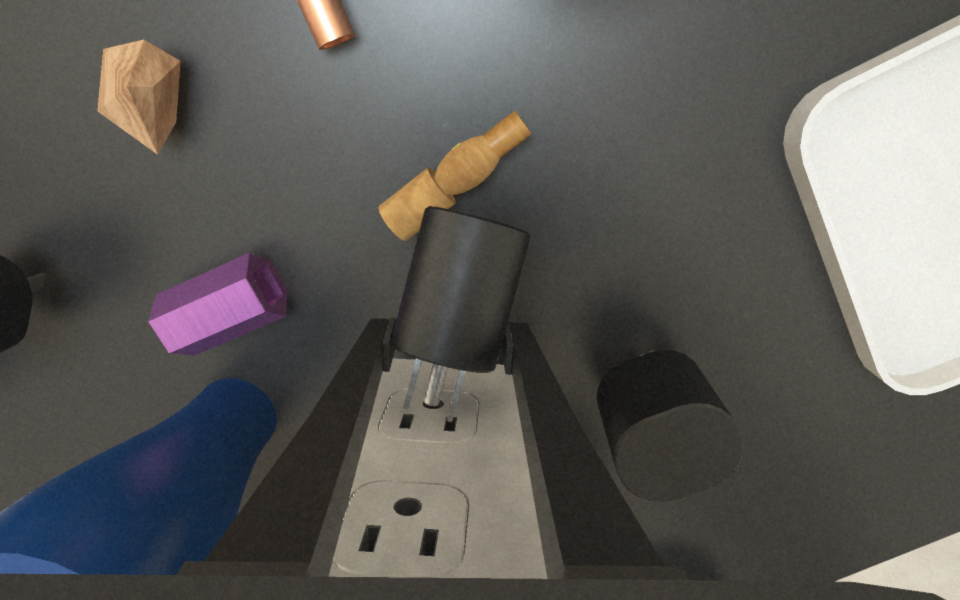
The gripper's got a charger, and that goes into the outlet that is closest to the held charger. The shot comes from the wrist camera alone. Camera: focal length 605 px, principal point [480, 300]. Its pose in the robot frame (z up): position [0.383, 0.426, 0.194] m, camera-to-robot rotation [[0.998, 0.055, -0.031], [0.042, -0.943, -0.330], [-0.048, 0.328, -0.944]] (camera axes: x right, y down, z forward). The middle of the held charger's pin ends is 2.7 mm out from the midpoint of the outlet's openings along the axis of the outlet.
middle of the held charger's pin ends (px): [429, 408]
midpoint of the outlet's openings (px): [430, 413]
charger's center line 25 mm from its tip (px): [450, 326]
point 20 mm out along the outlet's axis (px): [431, 351]
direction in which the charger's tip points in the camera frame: [-0.25, 0.97, 0.06]
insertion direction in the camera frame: [-0.04, 0.94, 0.33]
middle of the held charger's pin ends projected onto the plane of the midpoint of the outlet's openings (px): [429, 416]
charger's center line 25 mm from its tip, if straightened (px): [430, 329]

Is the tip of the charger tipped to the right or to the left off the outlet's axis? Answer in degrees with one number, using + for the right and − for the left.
-13

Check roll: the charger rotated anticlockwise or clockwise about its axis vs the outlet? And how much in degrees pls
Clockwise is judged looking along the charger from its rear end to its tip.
1° anticlockwise

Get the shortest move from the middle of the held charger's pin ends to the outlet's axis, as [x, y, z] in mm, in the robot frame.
[0.3, 0.0, -2.0]

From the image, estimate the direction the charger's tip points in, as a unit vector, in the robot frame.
[-0.20, -0.94, 0.27]

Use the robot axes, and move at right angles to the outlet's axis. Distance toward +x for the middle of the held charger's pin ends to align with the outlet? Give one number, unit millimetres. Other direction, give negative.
0.3

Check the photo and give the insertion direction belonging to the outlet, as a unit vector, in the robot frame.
[0.00, -1.00, 0.00]

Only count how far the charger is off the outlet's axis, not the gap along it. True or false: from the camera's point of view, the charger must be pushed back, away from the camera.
True

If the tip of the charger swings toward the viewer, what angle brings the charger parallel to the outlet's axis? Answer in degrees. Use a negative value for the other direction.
-15
